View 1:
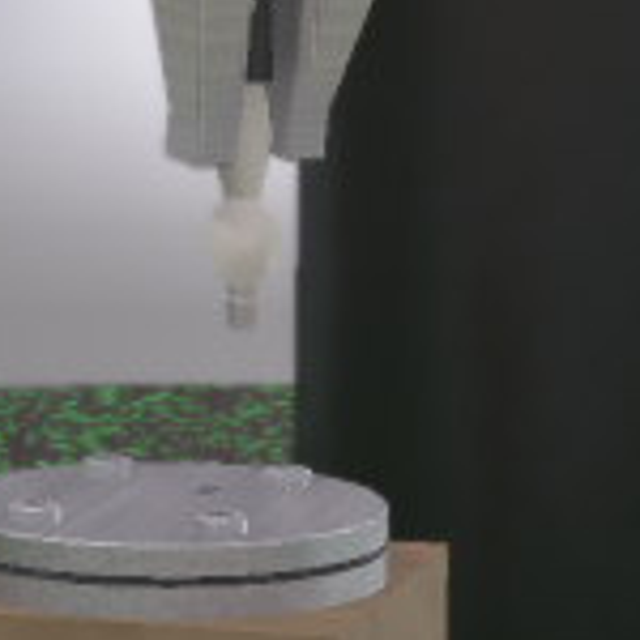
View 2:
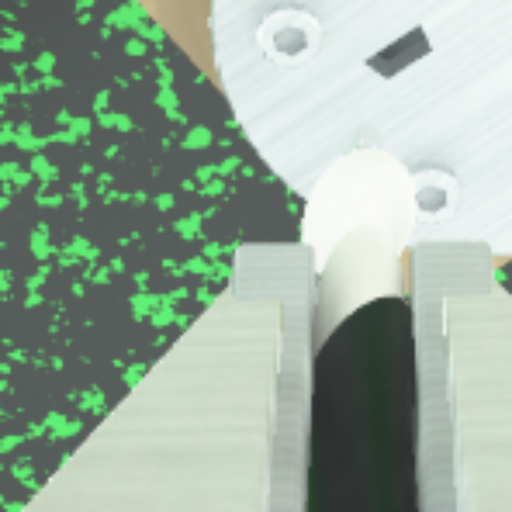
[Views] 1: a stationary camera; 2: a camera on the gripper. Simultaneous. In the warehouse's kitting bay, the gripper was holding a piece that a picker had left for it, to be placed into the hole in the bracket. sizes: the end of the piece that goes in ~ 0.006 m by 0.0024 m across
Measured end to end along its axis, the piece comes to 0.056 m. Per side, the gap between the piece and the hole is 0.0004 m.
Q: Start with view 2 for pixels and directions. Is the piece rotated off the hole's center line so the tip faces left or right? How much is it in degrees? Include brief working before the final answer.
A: Tip at (359, 149)
30 mm back along its center line: (358, 365)
If it were straight, that would be at (358, 365)
The difference has a component of 0.0 px left
At about 13.73 px/mm, that's 0.0 / 13.73 = 0.0 mm
Its rear end leans asin(0.0 / 30) = 0° that way
=> 0 degrees
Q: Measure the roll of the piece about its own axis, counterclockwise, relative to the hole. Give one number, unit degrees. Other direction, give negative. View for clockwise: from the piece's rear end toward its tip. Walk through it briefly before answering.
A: Across its tip, its midline runs from (347, 145) to (372, 154)
Matched to the hole, that would run from (351, 140) to (368, 158)
So it's rolled about 28° counterclockwise
=> 28
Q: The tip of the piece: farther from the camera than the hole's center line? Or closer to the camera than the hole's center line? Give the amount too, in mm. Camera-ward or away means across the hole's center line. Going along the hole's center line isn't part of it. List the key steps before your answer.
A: View 2: tip at (359, 149), hole at (400, 54)
View 1: tip at (239, 326), hole at (205, 489)
Let g be the gap along the axis, d the offset away from view 2's camera, and s the offset to the right in view 2
s ≈ -3.9 mm
In view 2 it looks 8.2 mm out along the axis: 0.48 g + 0.88 d + 0.02 s = 8.2
In view 1 it looks 19.8 mm out along the axis: 0.98 g + 0.14 d - 0.12 s = 19.8
Solving: g = 19.9 mm, d = -1.5 mm
=> 1.5 mm closer
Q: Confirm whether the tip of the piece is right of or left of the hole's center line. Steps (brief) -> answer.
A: Tip at (359, 149), hole at (400, 54)
Gap along the axis ≈ 19.9 mm
Pushed straight in, it lands at (360, 41)
Its miss has a component of 40.0 px left
Scale that way ≈ 10.35 px/mm
Offset = 40.0 / 10.35 = 3.9 mm
=> Left
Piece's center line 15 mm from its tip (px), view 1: (241, 203)
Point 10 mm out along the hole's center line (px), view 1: (206, 409)
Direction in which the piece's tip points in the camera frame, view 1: [0.00, 0.98, 0.22]
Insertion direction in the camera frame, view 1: [0.00, 0.98, 0.22]
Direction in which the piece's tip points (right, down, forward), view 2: [-0.10, -0.41, 0.90]
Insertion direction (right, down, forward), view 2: [-0.10, -0.41, 0.90]
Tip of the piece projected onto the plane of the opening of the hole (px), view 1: (237, 488)
